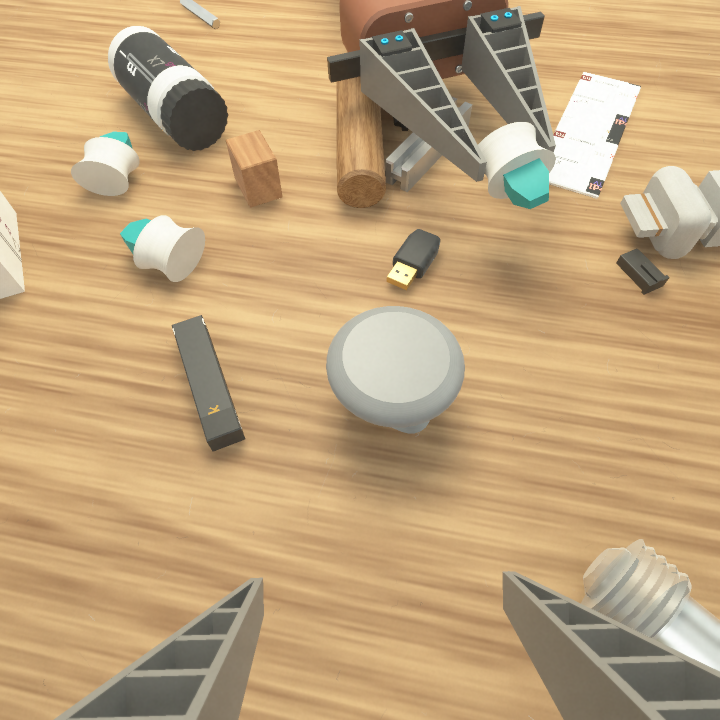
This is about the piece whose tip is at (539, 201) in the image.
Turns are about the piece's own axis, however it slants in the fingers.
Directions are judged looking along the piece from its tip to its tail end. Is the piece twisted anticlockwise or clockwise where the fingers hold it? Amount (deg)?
16.0 deg anticlockwise
